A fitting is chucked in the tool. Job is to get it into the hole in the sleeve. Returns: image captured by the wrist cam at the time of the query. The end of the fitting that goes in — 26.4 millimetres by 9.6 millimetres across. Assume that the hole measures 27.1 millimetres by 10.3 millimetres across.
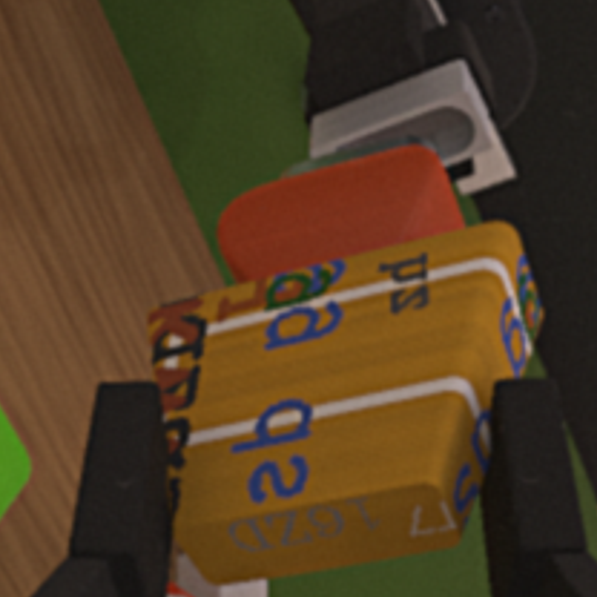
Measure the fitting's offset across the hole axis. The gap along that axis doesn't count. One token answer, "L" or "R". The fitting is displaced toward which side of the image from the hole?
L
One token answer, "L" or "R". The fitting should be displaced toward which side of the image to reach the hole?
R
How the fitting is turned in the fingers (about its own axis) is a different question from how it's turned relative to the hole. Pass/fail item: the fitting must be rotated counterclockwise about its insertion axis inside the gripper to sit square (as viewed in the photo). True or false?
False
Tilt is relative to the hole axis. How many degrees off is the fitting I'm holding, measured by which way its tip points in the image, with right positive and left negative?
3°
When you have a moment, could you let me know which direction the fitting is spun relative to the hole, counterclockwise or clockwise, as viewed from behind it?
Clockwise
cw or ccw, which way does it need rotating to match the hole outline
ccw
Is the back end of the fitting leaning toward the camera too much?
Yes
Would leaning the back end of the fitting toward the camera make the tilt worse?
Yes
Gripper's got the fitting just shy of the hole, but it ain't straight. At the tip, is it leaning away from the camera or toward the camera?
Away
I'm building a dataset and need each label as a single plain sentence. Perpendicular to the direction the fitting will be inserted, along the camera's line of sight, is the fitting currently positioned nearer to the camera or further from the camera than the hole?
It is positioned nearer to the camera.
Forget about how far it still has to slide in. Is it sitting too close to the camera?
Yes
